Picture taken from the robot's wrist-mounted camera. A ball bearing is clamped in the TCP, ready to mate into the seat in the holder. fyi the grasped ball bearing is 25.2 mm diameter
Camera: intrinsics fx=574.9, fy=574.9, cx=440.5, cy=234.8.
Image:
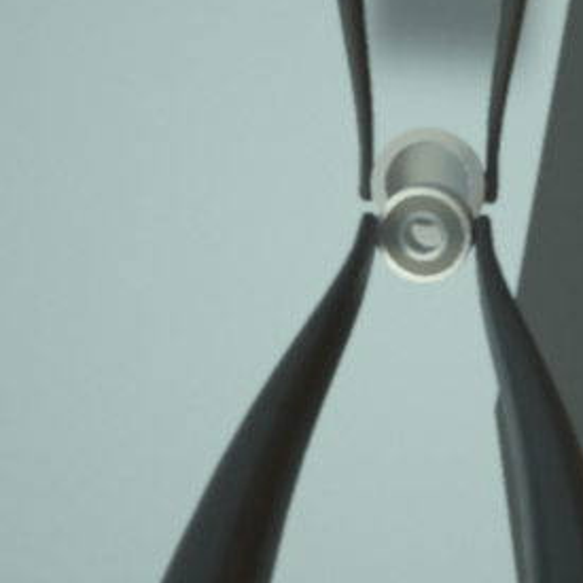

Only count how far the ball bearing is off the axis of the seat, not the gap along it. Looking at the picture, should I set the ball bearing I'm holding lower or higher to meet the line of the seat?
higher
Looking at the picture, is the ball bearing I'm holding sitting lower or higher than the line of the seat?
lower
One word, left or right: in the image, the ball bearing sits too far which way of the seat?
right
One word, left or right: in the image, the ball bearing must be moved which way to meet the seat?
left
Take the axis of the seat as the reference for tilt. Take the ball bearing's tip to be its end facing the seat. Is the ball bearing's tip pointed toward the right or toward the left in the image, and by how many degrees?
Toward the right, 11°
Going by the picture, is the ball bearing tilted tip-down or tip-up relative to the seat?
tip-up
